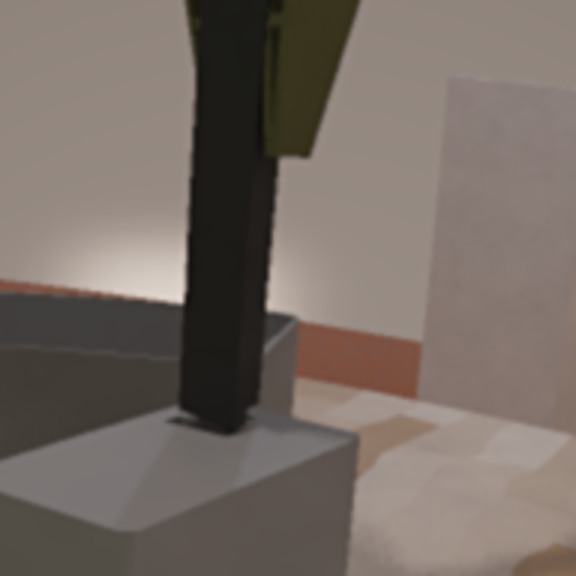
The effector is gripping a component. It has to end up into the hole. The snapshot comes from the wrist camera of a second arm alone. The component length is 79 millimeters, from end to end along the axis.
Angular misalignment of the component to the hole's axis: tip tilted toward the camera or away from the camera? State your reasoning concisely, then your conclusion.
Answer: If it were straight, the component would be seen about 75° from end-on
It's seen about 64° from end-on
Its top leans 75 - 64 = 11° toward the camera, so its tip points away from the camera
Answer: away

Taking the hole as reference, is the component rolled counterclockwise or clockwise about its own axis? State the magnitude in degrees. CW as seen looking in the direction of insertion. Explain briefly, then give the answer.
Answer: Across its tip, its midline runs from (199, 399) to (254, 420)
Matched to the hole, that would run from (199, 399) to (255, 420)
So it's rolled about 0°
Answer: 0°

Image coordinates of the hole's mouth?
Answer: (217, 421)

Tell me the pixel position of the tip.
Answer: (226, 409)

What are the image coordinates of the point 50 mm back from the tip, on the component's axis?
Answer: (245, 145)

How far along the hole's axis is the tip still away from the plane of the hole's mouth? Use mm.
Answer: 2.5 mm

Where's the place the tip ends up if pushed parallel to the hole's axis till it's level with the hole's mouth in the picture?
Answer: (226, 422)

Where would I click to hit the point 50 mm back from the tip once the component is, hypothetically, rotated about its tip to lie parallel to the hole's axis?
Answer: (242, 139)
